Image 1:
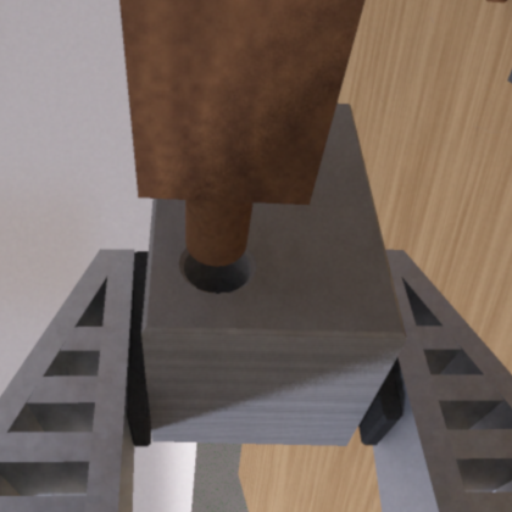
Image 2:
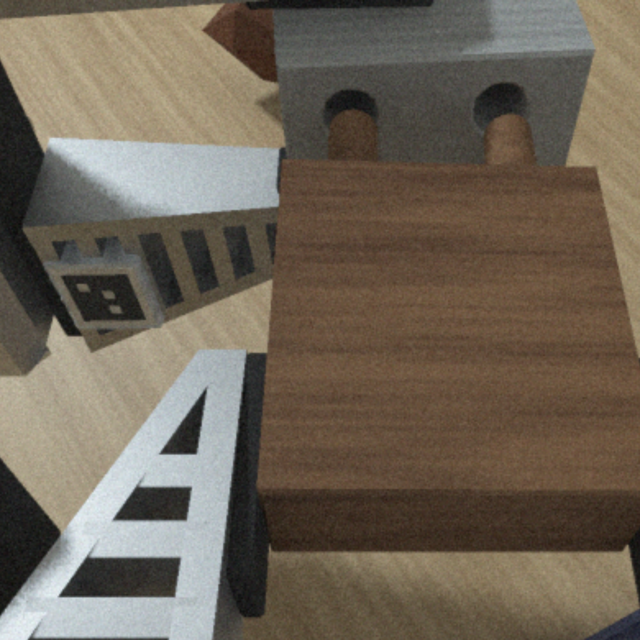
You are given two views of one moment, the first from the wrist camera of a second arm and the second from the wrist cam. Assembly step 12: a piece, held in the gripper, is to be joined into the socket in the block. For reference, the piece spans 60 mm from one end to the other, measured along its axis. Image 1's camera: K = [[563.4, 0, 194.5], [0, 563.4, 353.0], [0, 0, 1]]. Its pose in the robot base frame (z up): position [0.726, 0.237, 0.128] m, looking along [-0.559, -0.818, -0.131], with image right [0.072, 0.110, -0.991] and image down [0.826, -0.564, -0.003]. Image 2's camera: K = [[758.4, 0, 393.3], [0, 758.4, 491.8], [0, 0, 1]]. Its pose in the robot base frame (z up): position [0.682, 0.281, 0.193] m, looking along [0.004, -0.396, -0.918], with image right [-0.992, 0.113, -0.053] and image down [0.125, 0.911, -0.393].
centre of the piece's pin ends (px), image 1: x=217, y=175
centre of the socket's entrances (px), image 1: x=217, y=201
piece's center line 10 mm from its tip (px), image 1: x=223, y=101
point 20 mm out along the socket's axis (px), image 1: x=228, y=34
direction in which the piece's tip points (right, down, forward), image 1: [-0.02, 0.49, 0.87]
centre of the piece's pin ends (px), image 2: x=430, y=131
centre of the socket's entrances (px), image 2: x=426, y=114
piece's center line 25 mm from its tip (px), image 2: x=439, y=264
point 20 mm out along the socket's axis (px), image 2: x=446, y=214
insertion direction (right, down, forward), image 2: [-0.11, -0.87, 0.48]
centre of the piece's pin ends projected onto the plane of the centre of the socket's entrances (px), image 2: x=426, y=113
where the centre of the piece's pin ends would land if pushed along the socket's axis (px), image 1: x=216, y=200

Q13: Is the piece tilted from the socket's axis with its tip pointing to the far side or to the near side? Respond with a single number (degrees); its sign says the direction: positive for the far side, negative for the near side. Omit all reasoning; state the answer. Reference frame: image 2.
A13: +1.1

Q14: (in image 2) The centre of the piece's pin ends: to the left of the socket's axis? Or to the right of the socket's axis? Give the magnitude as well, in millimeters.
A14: 0.1 mm right

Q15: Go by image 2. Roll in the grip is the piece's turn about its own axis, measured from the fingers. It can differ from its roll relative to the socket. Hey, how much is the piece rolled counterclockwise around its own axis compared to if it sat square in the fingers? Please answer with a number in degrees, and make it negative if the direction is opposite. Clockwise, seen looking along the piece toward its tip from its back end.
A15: 0.0

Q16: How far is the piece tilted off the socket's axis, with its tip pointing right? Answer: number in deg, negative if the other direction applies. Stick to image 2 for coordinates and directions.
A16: +4.9

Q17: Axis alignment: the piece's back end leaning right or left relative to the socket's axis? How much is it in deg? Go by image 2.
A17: 4.9 degrees left
